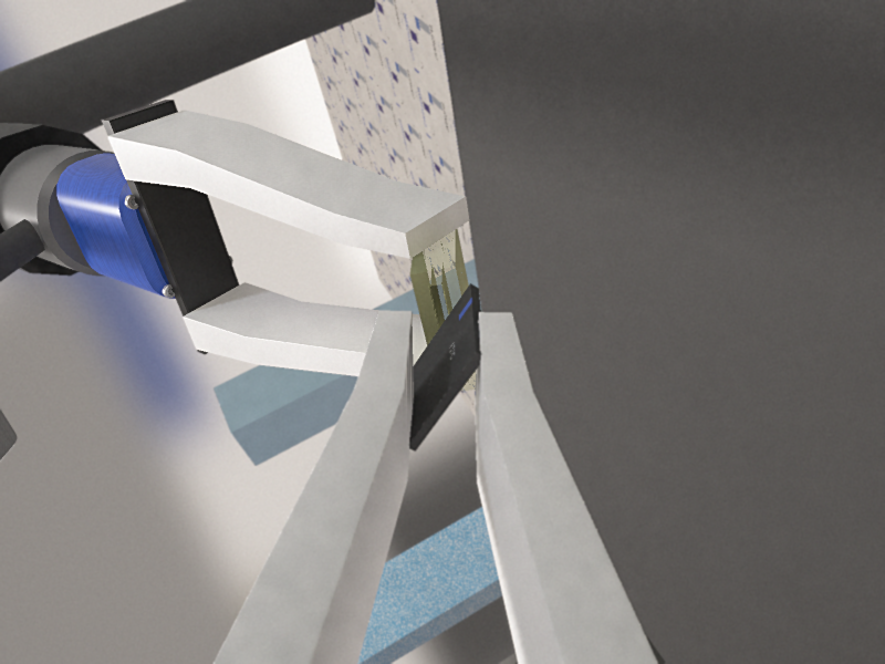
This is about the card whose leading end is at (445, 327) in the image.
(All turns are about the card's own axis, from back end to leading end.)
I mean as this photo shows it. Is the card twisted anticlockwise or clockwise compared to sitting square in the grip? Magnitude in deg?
clockwise, 31.2°
